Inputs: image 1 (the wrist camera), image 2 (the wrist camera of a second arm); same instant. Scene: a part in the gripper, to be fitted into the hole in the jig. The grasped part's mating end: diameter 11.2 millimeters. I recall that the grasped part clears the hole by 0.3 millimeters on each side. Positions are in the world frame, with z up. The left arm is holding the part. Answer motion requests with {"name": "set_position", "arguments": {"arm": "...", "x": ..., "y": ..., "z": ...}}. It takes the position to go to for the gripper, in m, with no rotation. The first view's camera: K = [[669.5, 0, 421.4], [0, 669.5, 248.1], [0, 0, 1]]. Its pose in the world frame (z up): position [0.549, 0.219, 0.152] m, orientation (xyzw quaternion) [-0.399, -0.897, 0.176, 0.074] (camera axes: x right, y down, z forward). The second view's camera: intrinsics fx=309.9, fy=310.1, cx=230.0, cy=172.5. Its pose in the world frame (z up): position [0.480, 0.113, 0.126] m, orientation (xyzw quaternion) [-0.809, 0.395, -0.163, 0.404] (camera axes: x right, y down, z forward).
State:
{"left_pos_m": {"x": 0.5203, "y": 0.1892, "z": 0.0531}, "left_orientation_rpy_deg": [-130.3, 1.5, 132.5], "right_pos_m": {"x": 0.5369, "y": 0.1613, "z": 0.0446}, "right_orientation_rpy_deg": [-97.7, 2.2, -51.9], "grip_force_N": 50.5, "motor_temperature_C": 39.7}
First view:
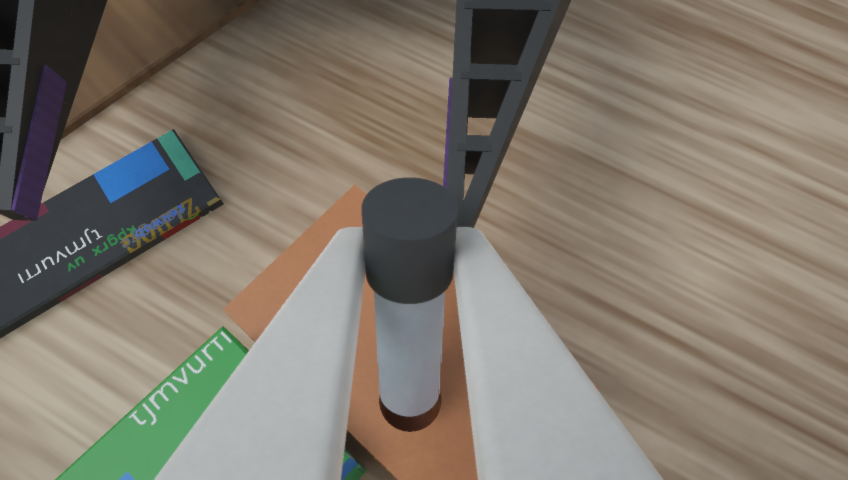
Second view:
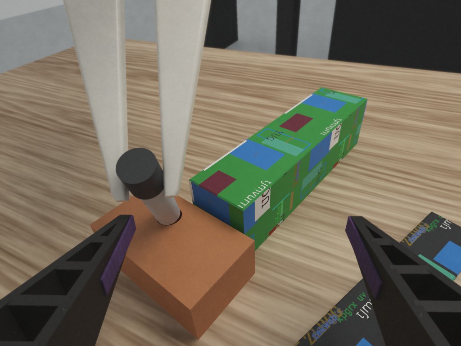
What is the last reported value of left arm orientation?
[-130.3, 1.5, 132.5]

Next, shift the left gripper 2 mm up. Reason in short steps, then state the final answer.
Now at {"x": 0.5203, "y": 0.1892, "z": 0.0531}
Move by {"x": 0.0000, "y": 0.0000, "z": 0.0020}
x: 0.5203 + 0.0000 = 0.5203
y: 0.1892 + 0.0000 = 0.1892
z: 0.0531 + 0.0020 = 0.0551
Final answer: {"name": "set_position", "arguments": {"arm": "left", "x": 0.5203, "y": 0.1892, "z": 0.0551}}
